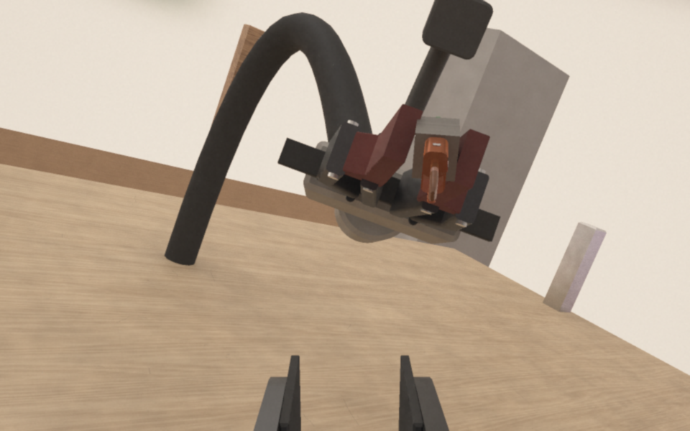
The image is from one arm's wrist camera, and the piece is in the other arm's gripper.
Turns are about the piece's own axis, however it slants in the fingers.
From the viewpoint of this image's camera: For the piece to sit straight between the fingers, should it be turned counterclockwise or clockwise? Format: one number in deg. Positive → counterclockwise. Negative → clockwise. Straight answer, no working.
-17.2
